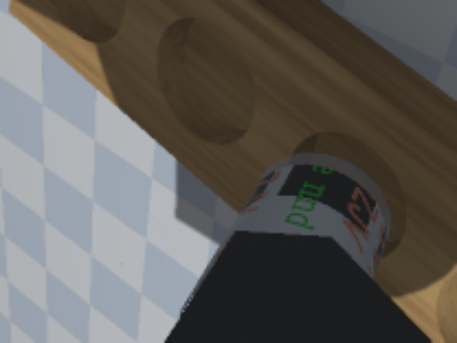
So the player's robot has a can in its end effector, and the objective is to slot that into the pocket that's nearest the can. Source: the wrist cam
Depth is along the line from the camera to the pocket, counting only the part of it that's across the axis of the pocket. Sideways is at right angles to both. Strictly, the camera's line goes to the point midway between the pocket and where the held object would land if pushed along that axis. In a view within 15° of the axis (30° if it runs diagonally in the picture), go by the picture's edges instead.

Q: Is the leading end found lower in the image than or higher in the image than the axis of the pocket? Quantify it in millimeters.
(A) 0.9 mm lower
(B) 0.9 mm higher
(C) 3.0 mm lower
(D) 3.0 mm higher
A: B
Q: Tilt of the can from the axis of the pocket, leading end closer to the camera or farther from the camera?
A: farther
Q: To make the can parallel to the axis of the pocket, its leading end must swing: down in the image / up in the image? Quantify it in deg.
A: down, 17°
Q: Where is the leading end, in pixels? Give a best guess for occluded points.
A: [324, 207]
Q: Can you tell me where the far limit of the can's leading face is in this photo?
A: [289, 236]
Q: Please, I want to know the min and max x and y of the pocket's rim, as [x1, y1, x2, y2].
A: [286, 131, 406, 261]
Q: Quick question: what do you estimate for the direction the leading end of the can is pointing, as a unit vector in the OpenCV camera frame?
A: [0.32, -0.54, 0.78]
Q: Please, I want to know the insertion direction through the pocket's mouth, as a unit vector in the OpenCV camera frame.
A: [0.62, -0.41, 0.67]
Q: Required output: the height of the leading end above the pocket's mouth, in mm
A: 4.8 mm
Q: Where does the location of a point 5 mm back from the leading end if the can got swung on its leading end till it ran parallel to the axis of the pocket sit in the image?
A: [308, 218]
